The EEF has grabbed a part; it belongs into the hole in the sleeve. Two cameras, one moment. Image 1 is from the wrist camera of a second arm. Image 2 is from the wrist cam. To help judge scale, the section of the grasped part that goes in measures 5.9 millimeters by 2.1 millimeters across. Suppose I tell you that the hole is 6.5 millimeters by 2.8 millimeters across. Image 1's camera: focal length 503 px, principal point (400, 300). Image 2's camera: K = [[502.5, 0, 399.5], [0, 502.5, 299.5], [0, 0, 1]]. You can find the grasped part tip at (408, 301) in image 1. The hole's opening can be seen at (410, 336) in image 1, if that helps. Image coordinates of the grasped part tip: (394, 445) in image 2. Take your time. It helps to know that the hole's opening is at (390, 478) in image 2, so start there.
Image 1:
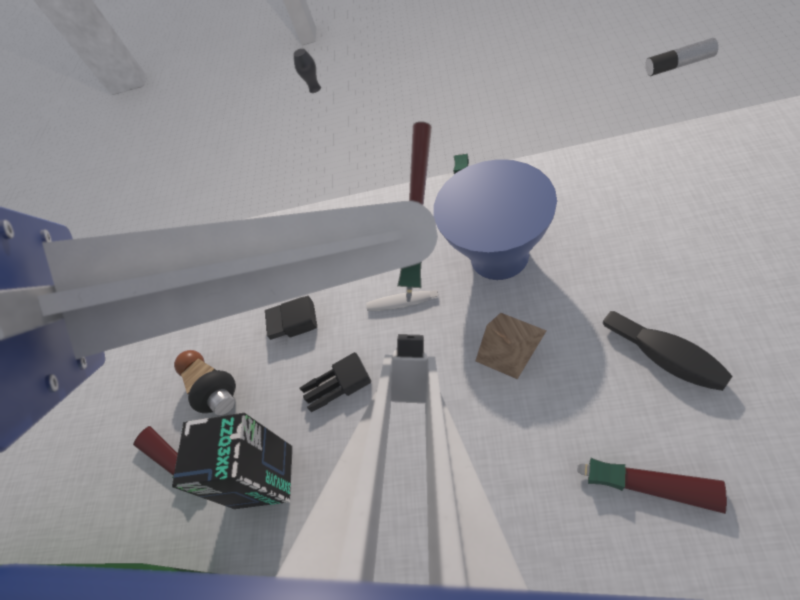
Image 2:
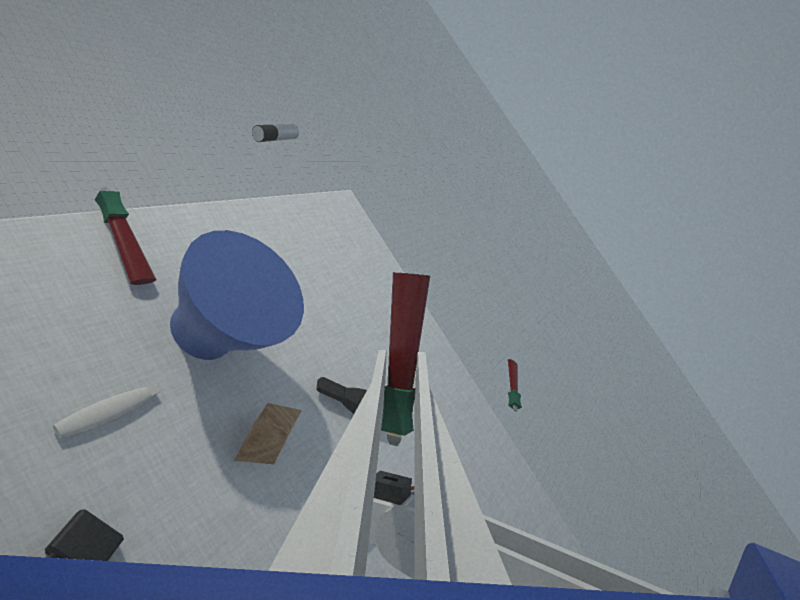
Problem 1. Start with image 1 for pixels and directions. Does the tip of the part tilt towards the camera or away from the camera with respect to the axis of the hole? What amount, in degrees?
0.3° away
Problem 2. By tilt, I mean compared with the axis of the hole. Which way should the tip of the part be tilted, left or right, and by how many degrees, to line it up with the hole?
Right, 2.3 degrees
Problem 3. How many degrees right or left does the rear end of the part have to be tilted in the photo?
2.3° left.
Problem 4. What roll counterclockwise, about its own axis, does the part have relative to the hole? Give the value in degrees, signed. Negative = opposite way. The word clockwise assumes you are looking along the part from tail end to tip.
-1.2
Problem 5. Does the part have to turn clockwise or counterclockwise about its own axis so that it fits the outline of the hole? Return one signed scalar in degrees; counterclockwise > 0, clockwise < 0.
1.2
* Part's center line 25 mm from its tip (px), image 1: (413, 236)
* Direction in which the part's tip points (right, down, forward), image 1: [-0.08, 0.99, 0.08]
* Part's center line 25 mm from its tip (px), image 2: (400, 380)
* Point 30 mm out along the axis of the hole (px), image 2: (396, 402)
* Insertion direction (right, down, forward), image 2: [-0.08, 1.00, 0.05]
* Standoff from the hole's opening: 13.9 mm
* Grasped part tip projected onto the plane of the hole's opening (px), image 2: (391, 480)
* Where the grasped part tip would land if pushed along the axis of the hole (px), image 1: (407, 337)
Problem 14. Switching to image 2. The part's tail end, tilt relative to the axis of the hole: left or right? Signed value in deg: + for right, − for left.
1.1
